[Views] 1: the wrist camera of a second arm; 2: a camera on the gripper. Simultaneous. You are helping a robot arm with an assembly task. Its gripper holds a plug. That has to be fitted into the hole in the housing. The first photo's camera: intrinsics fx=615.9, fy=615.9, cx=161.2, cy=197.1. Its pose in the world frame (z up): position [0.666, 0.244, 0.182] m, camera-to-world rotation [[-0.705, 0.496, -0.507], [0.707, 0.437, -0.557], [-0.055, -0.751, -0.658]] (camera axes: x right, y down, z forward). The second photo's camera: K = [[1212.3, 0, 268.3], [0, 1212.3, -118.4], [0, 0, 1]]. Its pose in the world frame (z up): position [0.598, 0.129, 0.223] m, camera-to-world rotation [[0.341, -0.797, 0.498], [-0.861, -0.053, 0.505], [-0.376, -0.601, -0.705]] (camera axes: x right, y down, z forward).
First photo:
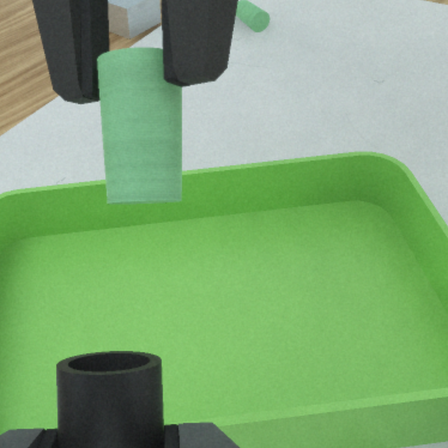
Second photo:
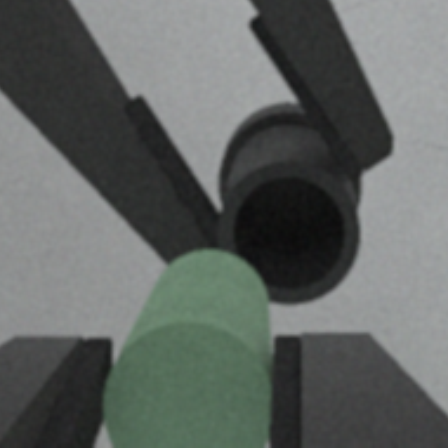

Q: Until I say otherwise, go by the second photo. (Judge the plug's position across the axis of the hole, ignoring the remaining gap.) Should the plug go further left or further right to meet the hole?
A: right
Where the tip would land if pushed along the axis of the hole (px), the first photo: (150, 365)
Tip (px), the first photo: (144, 202)
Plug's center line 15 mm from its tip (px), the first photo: (141, 105)
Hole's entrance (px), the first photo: (109, 361)
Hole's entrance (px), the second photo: (289, 233)
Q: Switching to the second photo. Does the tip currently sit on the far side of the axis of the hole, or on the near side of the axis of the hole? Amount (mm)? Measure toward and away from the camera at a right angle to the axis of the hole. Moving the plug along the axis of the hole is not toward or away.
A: 1.5 mm to the far side
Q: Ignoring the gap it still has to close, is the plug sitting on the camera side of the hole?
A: No
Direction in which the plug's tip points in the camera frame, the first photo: [0.04, 1.00, -0.04]
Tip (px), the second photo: (209, 310)
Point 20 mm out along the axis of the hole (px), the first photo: (105, 234)
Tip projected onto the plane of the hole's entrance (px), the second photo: (224, 238)
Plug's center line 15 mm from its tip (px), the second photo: (196, 371)
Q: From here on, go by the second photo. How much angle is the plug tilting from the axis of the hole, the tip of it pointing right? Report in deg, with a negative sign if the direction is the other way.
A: 0.0
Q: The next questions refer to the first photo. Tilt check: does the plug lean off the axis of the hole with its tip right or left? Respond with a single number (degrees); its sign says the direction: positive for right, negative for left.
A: 0.0
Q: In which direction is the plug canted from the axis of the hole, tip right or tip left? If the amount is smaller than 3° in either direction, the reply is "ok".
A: ok
